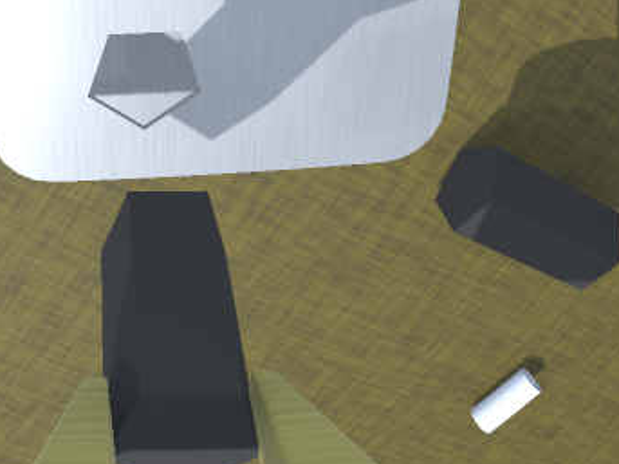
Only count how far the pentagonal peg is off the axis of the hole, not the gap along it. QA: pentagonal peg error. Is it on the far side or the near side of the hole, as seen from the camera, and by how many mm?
Far side, 16.8 mm

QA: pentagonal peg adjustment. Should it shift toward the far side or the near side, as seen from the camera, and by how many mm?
Near side, 16.8 mm

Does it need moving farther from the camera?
No.

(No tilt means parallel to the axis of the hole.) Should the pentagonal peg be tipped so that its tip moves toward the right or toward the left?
Its tip should move toward the left.

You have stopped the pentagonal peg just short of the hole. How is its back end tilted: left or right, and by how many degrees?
Left, 2°

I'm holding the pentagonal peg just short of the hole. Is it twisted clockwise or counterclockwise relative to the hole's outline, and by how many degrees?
Clockwise, 2 degrees.

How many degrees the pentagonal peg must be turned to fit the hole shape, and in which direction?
2° counterclockwise
